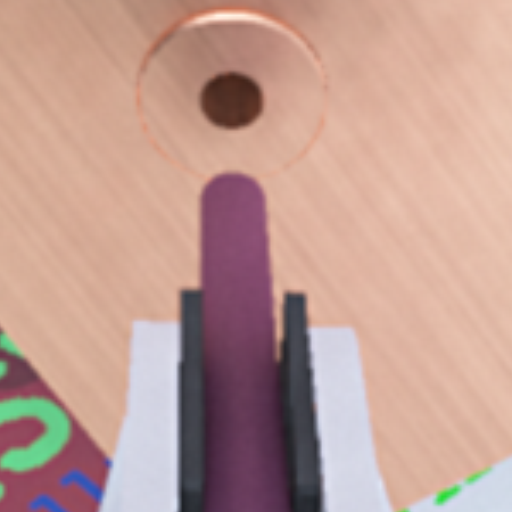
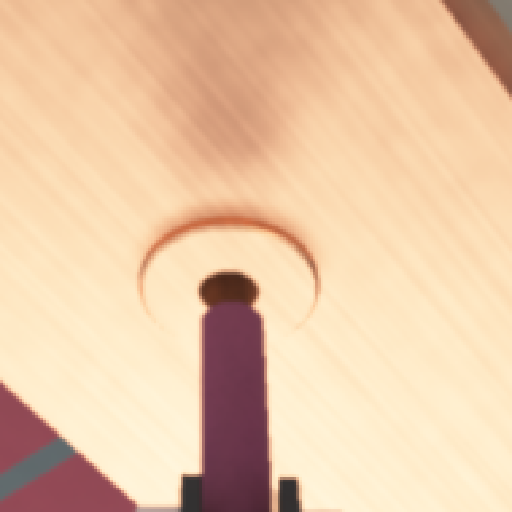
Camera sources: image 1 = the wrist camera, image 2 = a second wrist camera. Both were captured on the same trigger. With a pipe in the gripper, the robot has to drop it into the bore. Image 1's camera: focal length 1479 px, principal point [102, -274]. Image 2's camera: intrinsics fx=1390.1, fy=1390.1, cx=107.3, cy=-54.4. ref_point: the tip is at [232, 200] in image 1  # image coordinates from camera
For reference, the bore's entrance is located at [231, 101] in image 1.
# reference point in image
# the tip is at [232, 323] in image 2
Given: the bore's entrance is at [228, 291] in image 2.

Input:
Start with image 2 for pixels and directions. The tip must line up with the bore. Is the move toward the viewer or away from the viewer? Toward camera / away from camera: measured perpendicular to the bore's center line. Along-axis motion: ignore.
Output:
Away
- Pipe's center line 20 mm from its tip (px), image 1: [238, 332]
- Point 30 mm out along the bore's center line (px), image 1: [240, 280]
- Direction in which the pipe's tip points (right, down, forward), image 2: [0.05, -0.55, 0.83]
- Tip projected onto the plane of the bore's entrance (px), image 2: [230, 256]
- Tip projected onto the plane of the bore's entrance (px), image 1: [230, 147]
